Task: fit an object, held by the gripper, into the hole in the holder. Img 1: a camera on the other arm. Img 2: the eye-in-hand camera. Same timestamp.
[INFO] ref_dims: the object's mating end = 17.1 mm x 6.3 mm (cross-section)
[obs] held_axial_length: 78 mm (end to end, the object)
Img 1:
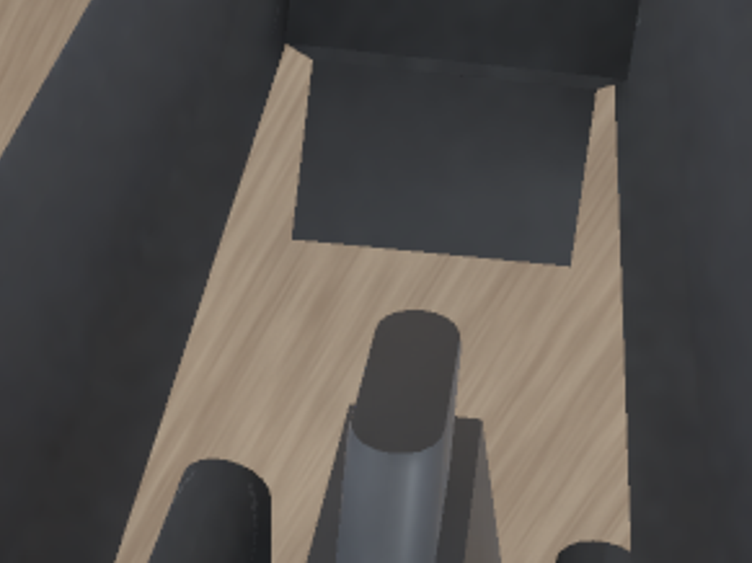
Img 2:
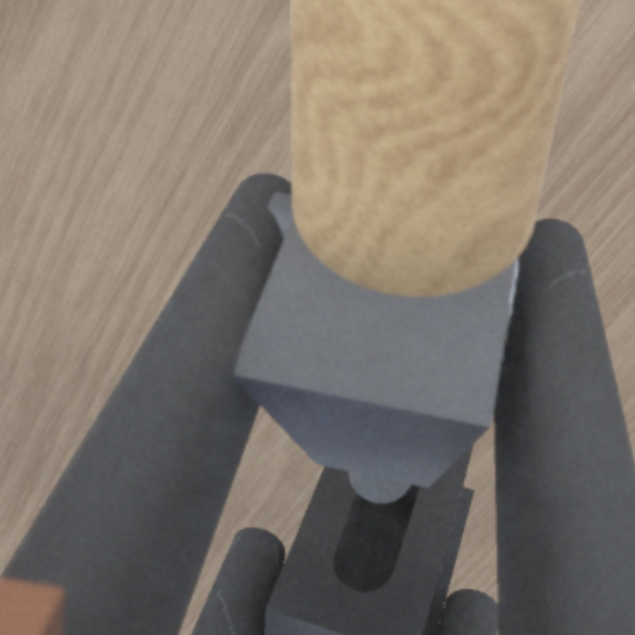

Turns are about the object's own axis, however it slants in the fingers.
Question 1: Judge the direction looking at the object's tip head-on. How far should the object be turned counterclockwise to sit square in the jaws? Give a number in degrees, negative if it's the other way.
-5
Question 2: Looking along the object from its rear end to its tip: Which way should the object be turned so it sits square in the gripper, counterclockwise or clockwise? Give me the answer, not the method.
counterclockwise
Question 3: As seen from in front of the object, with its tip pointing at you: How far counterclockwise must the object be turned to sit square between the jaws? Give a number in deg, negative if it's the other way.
-5
